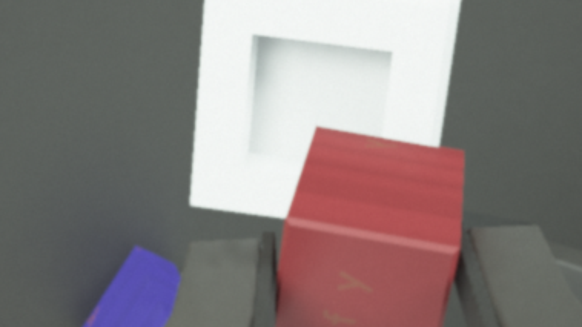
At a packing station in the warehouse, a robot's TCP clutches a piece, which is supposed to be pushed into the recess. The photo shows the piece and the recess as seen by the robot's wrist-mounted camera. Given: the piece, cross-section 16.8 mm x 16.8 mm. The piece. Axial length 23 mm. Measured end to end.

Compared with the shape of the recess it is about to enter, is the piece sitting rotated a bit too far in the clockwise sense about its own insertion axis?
Yes

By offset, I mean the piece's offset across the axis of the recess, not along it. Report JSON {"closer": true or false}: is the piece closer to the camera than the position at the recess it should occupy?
{"closer": false}

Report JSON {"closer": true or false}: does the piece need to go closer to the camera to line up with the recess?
{"closer": true}

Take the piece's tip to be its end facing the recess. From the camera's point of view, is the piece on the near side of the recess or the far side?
The far side.

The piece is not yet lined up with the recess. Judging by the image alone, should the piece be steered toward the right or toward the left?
Toward the left

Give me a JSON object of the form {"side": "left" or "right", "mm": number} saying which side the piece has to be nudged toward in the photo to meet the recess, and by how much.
{"side": "left", "mm": 10.4}

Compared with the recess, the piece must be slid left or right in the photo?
Left

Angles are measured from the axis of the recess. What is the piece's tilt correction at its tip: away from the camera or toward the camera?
The tip needs 8° away from the camera.

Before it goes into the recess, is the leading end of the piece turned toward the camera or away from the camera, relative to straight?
toward

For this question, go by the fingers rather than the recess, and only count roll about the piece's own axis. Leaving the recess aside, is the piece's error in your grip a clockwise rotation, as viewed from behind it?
Yes
